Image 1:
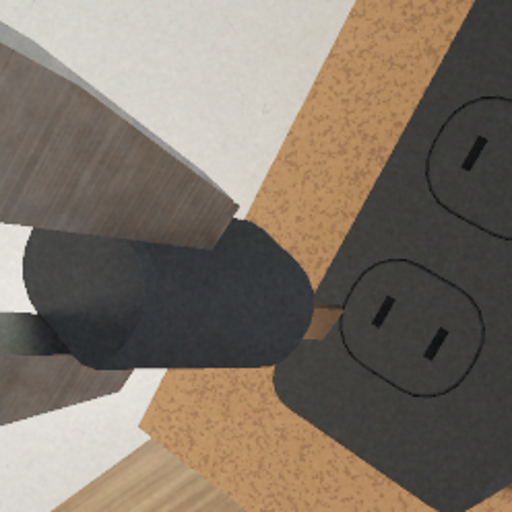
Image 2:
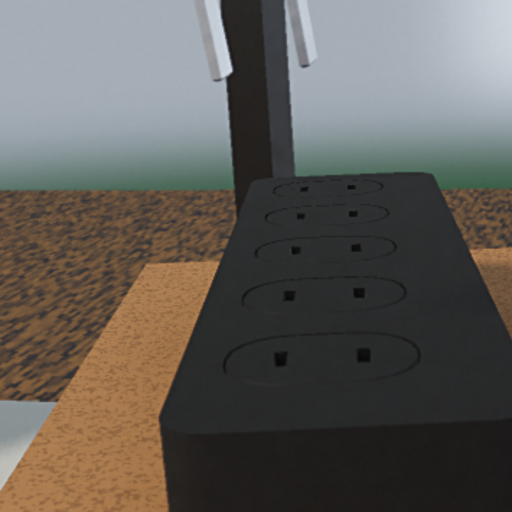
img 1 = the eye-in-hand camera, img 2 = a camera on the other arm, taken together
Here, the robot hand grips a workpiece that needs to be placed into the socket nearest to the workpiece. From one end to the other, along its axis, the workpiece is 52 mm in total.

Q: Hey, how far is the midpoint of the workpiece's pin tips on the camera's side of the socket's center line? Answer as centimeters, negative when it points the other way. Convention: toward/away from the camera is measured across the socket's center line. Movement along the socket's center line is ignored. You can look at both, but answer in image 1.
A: -0.39
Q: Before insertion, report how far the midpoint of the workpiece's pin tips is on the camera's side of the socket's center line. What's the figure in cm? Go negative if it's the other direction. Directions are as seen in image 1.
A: -0.39
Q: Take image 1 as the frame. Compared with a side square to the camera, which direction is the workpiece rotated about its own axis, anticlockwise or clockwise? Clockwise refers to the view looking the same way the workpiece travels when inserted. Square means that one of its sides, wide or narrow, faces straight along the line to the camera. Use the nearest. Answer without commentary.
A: clockwise
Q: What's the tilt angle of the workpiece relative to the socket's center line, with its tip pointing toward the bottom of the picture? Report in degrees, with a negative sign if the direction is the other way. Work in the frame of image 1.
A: 1
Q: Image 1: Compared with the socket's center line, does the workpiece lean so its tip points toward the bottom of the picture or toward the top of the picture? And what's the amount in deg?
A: down, 1°
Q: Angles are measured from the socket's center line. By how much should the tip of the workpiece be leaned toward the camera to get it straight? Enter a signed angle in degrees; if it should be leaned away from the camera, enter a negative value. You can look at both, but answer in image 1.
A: -8°
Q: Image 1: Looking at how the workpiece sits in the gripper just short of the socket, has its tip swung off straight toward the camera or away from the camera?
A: Its tip has swung 8° toward the camera.
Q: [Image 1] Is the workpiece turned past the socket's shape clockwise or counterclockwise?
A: clockwise
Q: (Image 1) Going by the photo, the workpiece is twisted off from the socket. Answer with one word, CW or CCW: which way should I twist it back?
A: CCW
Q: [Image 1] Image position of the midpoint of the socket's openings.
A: x=409, y=327
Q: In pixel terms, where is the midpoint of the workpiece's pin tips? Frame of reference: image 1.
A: x=306, y=297
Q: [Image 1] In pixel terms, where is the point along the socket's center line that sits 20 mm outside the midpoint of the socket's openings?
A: x=374, y=327
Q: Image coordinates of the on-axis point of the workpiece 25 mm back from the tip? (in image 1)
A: x=214, y=289
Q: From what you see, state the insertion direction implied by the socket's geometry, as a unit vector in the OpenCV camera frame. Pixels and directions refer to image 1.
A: [0.50, -0.03, 0.87]
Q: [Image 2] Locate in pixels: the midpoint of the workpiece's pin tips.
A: x=265, y=71
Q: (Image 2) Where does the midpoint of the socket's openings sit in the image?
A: x=322, y=357
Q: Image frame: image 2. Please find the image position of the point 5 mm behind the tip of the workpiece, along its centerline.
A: x=258, y=35
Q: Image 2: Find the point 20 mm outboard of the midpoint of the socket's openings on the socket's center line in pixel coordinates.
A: x=314, y=227
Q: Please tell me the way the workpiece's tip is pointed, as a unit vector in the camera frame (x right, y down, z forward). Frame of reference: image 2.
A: [0.17, 0.91, 0.37]
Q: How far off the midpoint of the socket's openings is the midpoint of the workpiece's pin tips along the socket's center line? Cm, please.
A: 4.21 cm
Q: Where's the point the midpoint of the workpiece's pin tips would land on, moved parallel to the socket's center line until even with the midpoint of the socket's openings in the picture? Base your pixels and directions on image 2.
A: x=284, y=353
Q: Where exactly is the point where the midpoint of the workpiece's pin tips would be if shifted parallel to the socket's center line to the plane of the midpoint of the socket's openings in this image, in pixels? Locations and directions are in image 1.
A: x=391, y=303
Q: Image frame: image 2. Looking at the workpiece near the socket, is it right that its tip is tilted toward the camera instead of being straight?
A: No
